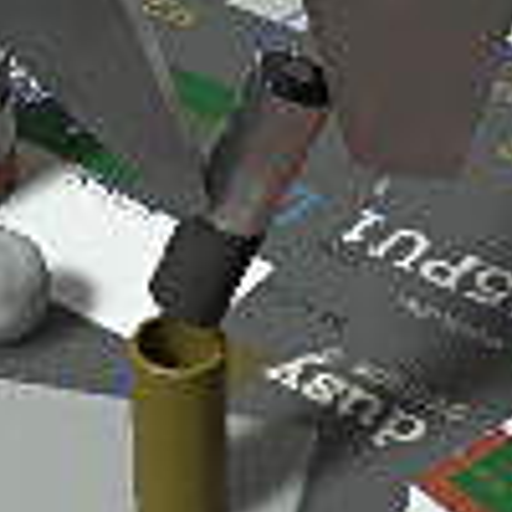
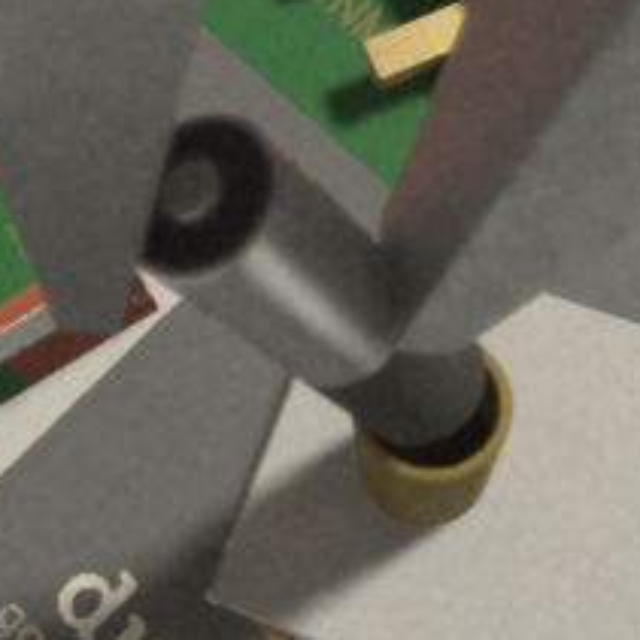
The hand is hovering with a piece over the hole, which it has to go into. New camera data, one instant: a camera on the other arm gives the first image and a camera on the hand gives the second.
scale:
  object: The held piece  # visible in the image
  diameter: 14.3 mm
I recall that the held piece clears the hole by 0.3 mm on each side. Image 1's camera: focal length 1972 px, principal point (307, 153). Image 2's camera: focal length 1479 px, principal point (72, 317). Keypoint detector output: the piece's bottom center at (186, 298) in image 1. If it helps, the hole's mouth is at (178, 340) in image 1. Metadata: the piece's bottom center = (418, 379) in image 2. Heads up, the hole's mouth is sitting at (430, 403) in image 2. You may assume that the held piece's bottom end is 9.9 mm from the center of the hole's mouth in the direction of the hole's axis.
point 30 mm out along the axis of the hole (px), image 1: (176, 202)
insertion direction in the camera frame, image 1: [-0.02, 0.82, 0.58]
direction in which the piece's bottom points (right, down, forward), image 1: [-0.38, 0.73, 0.56]
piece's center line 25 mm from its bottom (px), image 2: (323, 300)
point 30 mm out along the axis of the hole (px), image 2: (438, 338)
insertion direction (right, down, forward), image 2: [0.21, 0.25, 0.95]
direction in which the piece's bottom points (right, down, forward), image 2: [0.53, 0.32, 0.79]
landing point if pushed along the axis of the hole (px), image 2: (417, 398)
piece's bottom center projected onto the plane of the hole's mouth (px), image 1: (187, 342)
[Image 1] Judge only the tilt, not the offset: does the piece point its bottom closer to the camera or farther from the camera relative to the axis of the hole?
farther
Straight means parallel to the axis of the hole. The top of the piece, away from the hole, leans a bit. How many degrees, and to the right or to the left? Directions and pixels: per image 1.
21° to the right
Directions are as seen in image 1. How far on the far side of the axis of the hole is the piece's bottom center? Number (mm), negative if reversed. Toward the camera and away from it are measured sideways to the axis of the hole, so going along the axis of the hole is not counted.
0
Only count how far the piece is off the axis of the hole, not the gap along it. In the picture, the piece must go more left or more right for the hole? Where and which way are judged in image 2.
More right
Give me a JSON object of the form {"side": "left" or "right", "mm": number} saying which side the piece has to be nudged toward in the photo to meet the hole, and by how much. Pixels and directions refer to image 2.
{"side": "right", "mm": 1}
